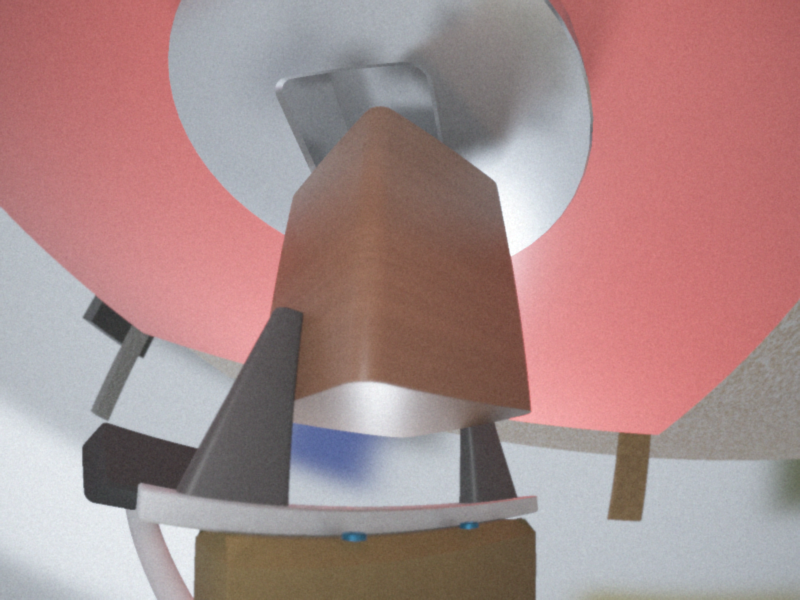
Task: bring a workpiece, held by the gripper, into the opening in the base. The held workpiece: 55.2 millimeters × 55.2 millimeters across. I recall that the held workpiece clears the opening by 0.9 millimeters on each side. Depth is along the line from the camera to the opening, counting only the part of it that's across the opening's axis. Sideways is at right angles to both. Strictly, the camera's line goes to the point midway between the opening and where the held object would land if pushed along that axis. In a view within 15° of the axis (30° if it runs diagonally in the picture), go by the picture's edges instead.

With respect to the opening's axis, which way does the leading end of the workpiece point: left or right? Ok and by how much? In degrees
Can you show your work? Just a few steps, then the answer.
Leading end at (392, 192)
50 mm back along its center line: (390, 323)
If it were straight, that would be at (342, 314)
The difference has a component of 46.5 px right
At about 3.52 px/mm, that's 46.5 / 3.52 = 13.2 mm
Its tail end leans asin(13.2 / 50) = 15° that way, so its leading end points left
Final answer: 15° left
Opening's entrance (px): (363, 138)
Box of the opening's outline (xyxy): [275, 66, 446, 195]
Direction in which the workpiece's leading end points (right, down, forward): [0.01, -0.87, 0.49]
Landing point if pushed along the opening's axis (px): (406, 159)
